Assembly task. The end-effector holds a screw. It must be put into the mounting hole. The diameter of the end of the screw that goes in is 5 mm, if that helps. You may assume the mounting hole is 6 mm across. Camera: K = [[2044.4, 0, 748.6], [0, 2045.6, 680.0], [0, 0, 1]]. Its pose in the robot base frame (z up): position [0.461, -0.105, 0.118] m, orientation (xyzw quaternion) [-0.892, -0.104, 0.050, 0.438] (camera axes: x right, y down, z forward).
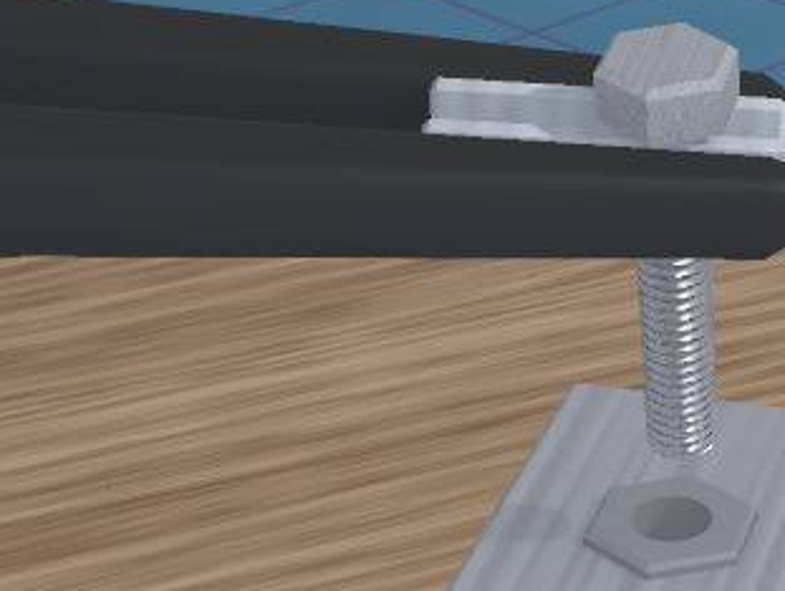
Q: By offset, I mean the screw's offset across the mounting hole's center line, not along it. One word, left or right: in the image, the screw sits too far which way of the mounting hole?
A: right
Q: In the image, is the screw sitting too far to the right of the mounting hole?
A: Yes
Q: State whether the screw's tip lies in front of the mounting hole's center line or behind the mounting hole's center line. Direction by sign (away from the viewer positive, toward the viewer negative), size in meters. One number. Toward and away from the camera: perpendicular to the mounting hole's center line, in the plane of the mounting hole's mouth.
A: +0.0004
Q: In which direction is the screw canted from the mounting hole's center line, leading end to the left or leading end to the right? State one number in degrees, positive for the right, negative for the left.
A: +1
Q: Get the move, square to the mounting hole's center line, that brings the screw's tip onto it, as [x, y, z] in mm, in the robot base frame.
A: [-0.8, -0.7, 0.0]
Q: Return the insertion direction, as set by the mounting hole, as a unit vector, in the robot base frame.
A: [0.00, 0.00, -1.00]
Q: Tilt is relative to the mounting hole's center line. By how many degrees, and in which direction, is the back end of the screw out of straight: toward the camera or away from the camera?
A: 9°, toward the camera
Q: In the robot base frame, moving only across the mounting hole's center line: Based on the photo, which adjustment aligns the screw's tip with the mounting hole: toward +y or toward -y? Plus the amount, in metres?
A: 0.0007 m -y
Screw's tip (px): (682, 438)
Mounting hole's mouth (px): (671, 518)
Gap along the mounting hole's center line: 0.0063 m
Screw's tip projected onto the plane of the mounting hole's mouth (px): (683, 514)
